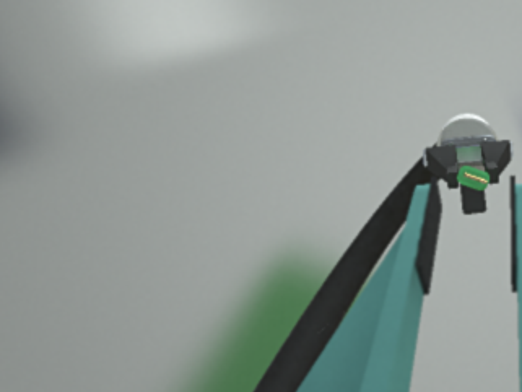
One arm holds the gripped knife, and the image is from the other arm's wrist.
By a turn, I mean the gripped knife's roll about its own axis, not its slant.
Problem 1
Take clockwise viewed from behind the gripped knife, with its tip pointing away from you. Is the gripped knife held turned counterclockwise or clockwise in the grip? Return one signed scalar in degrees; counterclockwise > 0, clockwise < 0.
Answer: 26
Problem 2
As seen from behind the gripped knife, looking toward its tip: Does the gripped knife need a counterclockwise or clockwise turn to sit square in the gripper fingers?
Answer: Clockwise
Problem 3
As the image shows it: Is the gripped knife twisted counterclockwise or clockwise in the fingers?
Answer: Clockwise
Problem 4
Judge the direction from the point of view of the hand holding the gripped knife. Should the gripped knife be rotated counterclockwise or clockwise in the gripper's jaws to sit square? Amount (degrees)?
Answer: 26 degrees clockwise
